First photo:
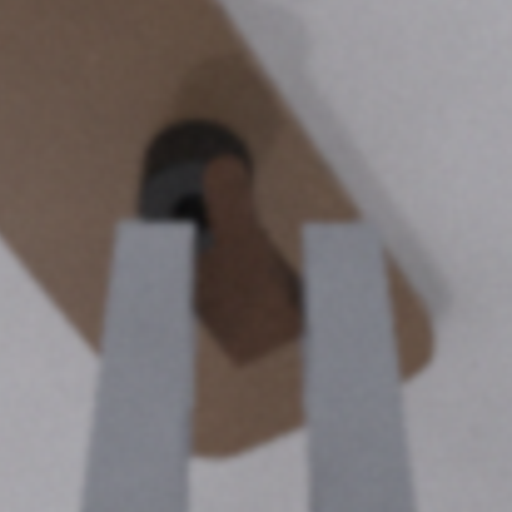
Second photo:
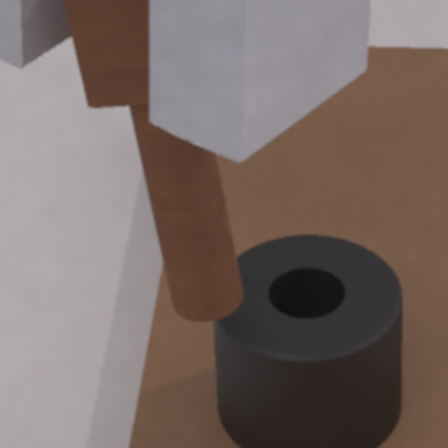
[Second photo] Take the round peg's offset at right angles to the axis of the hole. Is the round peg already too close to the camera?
Yes
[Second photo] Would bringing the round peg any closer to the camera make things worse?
Yes
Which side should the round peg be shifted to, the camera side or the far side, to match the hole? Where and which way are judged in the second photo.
The far side, 3.5 mm.
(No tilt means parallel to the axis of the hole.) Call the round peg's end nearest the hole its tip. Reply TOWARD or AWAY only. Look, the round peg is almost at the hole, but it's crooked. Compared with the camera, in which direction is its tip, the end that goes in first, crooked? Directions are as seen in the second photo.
TOWARD
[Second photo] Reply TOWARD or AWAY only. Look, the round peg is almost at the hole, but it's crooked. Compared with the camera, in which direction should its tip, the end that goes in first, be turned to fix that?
AWAY
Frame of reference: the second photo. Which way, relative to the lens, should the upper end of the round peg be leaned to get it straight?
Toward the lens
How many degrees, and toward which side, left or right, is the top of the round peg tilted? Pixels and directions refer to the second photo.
6 degrees, left
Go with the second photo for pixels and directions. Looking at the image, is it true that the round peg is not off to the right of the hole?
Yes
